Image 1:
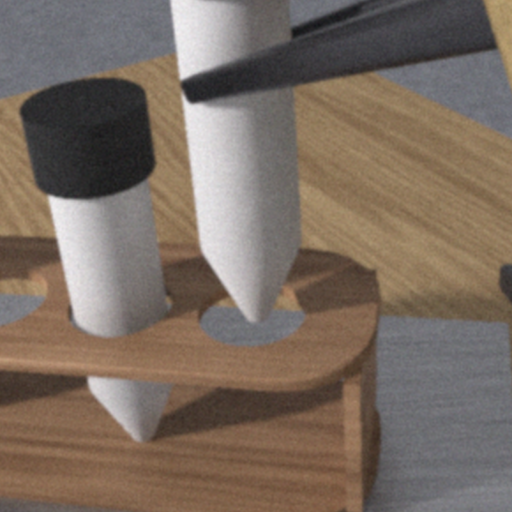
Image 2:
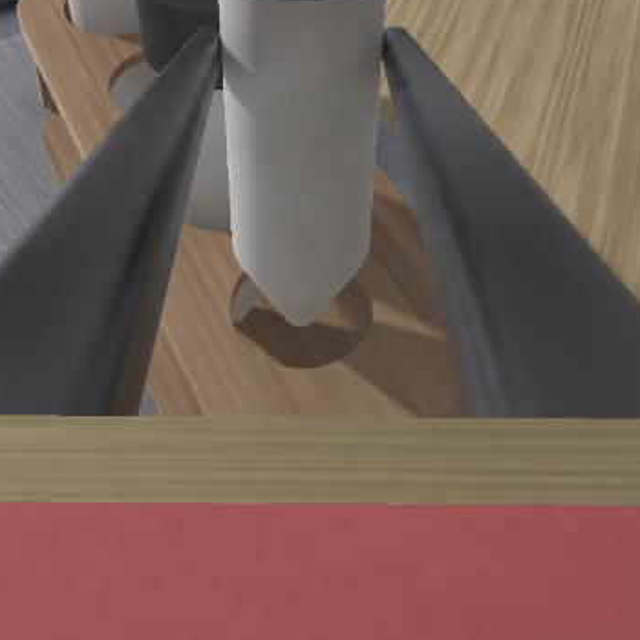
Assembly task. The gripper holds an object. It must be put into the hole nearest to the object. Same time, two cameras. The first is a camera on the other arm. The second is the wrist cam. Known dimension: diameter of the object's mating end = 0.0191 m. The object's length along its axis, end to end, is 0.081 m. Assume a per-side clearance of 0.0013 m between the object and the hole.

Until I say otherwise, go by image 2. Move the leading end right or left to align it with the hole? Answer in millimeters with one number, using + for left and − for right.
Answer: 0
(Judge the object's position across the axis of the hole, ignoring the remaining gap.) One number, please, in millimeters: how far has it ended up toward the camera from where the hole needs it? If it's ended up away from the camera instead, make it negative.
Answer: +2 mm
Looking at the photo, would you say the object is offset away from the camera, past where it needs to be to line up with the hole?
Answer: No
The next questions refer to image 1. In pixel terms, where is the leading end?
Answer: (257, 314)
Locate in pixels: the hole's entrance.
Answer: (251, 312)
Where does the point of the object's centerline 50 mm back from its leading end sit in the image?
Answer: (236, 76)
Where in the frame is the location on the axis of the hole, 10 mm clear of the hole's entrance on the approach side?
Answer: (247, 270)
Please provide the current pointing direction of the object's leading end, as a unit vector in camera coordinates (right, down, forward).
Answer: [0.09, 0.86, 0.51]
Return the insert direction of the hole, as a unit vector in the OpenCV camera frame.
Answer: [0.09, 0.86, 0.51]
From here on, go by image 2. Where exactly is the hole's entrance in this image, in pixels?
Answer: (301, 304)
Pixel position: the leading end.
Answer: (300, 313)
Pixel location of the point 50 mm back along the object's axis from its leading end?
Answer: (301, 56)
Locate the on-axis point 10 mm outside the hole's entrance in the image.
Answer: (302, 261)
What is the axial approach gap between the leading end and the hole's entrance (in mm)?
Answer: 0 mm
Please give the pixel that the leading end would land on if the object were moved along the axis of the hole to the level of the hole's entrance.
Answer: (300, 313)
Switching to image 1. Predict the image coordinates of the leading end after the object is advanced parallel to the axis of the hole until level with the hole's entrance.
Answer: (257, 315)
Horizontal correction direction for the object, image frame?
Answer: left
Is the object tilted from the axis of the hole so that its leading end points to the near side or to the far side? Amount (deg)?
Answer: 0.0 degrees
